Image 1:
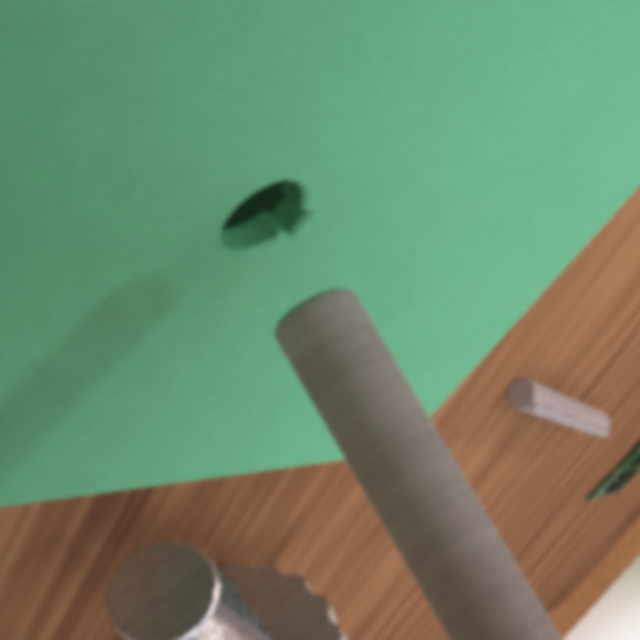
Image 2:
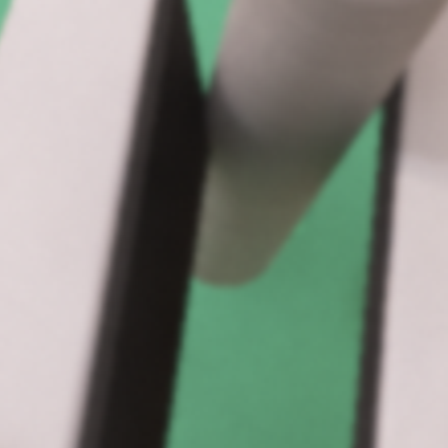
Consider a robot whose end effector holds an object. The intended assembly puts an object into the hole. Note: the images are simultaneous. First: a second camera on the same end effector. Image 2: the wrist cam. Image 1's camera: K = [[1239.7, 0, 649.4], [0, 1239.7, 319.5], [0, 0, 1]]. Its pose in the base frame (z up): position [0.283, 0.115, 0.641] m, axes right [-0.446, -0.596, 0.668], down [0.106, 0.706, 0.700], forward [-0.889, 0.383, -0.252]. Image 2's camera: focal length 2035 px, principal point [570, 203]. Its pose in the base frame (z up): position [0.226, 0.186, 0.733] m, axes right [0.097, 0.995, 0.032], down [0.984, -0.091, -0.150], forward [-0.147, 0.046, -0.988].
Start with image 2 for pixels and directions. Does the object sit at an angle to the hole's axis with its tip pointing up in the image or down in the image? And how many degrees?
down, 1°

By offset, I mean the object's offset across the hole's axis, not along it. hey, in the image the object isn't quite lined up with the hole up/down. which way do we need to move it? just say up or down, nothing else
up

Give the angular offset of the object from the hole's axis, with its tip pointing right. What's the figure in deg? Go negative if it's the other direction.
-11

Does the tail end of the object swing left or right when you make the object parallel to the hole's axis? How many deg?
left, 11°

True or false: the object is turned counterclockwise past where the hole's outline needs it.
True

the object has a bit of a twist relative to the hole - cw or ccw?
ccw
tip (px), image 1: [312, 310]
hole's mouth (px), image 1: [264, 218]
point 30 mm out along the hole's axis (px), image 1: [482, 469]
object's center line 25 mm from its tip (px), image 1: [468, 576]
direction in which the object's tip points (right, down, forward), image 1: [-0.53, -0.83, 0.18]
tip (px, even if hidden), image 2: [225, 234]
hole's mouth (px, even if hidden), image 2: [253, 191]
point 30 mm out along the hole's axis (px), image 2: [191, 111]
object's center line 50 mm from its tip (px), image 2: [300, 72]
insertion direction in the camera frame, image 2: [-0.03, 0.15, 0.99]
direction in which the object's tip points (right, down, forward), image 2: [-0.23, 0.16, 0.96]
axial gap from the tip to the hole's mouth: 11.7 mm
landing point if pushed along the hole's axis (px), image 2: [246, 256]
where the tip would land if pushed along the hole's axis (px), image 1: [228, 213]

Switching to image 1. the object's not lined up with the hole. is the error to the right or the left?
to the left

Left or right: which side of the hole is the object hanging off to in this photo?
left
